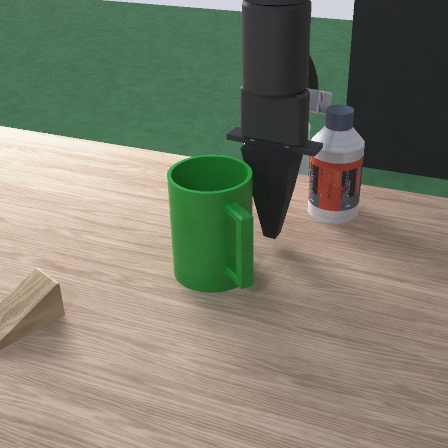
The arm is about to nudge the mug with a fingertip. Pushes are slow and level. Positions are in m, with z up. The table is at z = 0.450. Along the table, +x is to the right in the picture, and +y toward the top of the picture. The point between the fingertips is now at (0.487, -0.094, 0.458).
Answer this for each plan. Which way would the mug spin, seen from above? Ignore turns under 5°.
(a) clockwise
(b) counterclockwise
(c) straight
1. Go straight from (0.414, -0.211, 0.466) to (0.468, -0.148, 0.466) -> b
